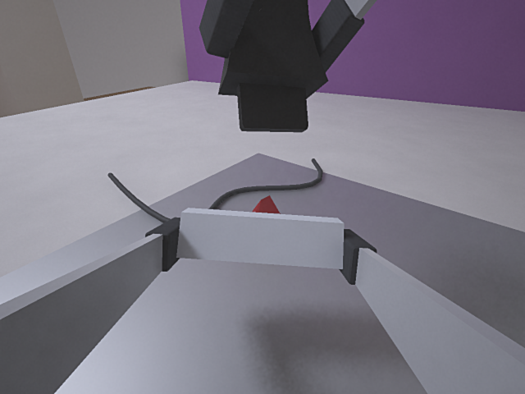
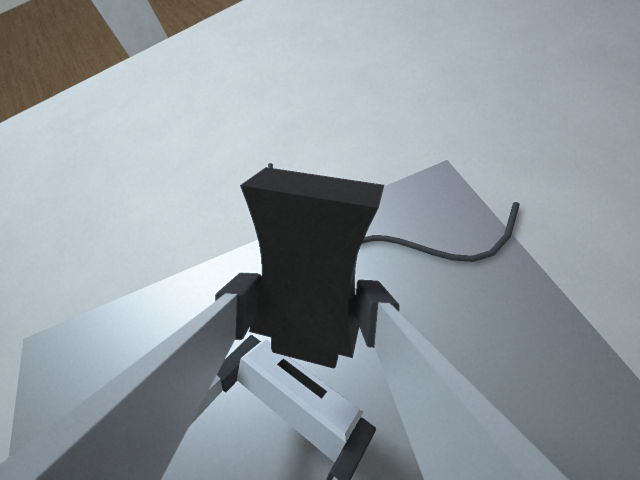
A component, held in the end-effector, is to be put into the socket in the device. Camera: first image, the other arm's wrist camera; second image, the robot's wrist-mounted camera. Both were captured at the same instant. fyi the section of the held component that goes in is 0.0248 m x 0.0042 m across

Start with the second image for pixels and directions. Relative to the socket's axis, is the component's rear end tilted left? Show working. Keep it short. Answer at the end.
Tip at x=304, y=356
50 mm back along its center line: x=311, y=241
If it were straight, that would be at x=340, y=244
The difference has a component of 27.8 px left
At about 3.34 px/mm, that's 27.8 / 3.34 = 8.3 mm
Its rear end leans asin(8.3 / 50) = 10° that way, so its tip points right
Final answer: yes

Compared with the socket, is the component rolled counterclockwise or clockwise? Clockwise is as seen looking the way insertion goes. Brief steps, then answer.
Across its tip, its midline runs from x=274, y=348 to x=335, y=364
Matched to the socket, that would run from x=279, y=342 to x=331, y=372
So it's rolled about 18° counterclockwise
Final answer: counterclockwise

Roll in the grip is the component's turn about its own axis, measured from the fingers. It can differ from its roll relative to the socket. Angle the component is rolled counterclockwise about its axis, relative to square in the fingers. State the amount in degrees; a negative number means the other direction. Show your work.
Across its tip, its midline runs from x=274, y=348 to x=335, y=364
Square in the fingers, that would run from x=272, y=354 to x=335, y=358
So it's rolled about 14° clockwise
Final answer: -14

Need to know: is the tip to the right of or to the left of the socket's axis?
left

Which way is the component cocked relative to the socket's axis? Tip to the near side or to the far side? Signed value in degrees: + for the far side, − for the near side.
2

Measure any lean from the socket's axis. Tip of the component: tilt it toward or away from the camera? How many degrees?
Toward, 2°

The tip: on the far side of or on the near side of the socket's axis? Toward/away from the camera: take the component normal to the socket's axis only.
near side
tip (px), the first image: x=275, y=130
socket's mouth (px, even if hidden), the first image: x=260, y=213
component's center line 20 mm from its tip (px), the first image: x=270, y=74
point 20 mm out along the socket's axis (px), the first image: x=263, y=164
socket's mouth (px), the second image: x=301, y=377
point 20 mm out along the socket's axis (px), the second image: x=311, y=347
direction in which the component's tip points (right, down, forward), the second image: [-0.07, 0.87, 0.50]
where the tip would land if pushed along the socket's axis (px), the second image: x=289, y=403
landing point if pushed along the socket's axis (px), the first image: x=269, y=212

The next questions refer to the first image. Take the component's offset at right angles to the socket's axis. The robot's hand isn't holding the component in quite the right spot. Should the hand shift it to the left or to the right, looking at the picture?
It should shift it to the left.

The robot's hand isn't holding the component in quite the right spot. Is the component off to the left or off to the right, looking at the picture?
It's off to the right.
